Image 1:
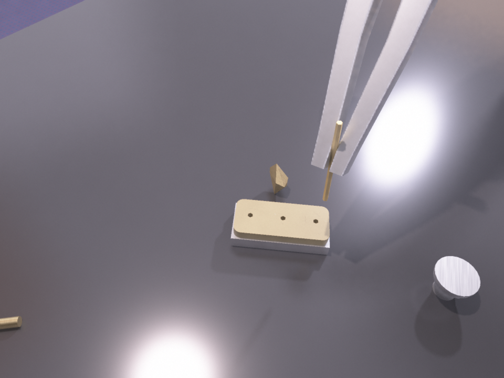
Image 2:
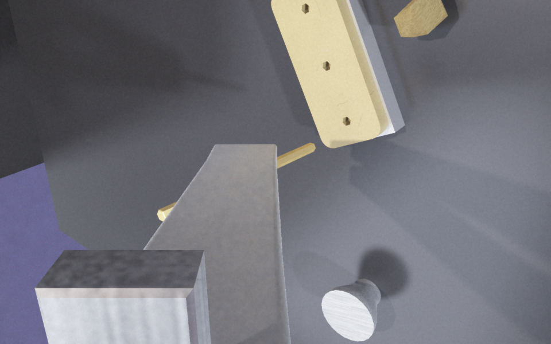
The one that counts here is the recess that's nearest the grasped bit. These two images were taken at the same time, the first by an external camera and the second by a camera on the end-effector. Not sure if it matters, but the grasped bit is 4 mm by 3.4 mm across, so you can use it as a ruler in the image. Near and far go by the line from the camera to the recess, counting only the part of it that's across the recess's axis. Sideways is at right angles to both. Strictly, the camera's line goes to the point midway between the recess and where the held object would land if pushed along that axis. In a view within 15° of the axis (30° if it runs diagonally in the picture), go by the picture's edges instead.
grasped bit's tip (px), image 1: (325, 199)
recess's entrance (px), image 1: (315, 221)
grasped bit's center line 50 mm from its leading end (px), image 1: (333, 152)
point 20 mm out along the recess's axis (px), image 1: (320, 206)
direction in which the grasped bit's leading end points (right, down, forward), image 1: [0.03, 0.62, 0.78]
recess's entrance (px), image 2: (346, 121)
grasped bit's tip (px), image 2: (312, 146)
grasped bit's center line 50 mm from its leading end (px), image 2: (224, 186)
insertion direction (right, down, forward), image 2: [0.59, -0.36, 0.72]
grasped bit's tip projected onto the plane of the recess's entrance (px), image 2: (347, 125)
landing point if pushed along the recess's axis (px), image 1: (318, 221)

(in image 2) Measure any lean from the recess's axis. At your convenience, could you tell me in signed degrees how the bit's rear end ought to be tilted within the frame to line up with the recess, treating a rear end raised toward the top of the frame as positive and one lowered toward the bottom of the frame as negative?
-4.1°

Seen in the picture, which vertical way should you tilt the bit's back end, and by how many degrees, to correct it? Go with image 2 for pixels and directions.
Down, 4.1°

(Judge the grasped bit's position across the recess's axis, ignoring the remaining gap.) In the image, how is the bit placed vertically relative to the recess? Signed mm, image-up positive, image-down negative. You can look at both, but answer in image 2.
-2 mm

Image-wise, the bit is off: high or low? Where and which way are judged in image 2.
Low
